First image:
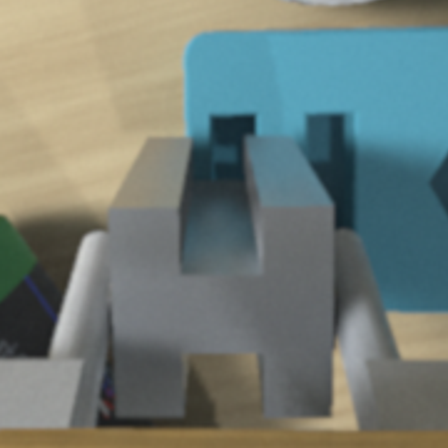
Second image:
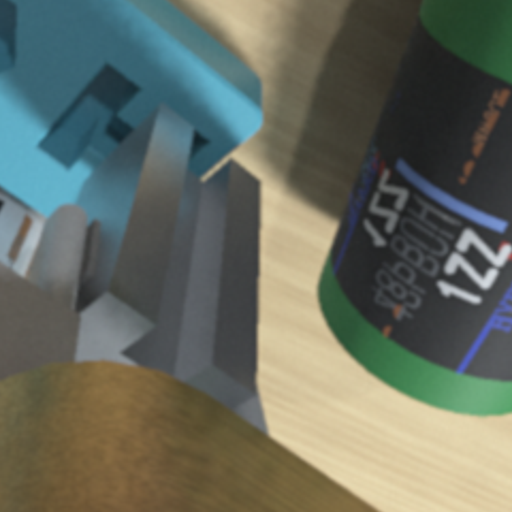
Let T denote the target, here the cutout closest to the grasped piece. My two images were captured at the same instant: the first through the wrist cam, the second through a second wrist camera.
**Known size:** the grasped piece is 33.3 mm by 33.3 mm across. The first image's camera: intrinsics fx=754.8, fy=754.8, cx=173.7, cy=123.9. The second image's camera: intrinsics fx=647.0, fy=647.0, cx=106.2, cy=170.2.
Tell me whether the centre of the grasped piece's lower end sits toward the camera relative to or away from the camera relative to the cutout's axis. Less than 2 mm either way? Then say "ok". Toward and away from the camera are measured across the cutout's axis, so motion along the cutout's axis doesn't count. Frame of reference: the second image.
Away

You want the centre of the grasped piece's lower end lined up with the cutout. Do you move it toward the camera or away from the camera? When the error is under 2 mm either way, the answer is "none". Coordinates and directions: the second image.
Toward

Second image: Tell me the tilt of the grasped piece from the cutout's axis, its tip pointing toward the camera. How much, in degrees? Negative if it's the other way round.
-0.2

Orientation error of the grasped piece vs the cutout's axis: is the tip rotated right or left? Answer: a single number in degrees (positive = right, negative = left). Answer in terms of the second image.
1.3
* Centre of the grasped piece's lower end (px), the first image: [219, 206]
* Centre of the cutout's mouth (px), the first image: [283, 184]
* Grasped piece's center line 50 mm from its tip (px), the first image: [221, 280]
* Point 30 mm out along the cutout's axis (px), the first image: [292, 218]
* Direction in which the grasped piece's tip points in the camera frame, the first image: [0.06, -0.15, 0.99]
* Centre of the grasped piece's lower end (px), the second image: [169, 180]
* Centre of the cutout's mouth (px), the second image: [119, 145]
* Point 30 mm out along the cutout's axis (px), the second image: [97, 215]
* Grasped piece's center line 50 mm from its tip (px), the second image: [138, 323]
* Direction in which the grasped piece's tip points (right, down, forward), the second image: [0.20, -0.56, 0.80]
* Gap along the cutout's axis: 5.4 mm
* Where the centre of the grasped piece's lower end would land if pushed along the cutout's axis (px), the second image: [172, 169]
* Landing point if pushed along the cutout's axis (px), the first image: [220, 200]
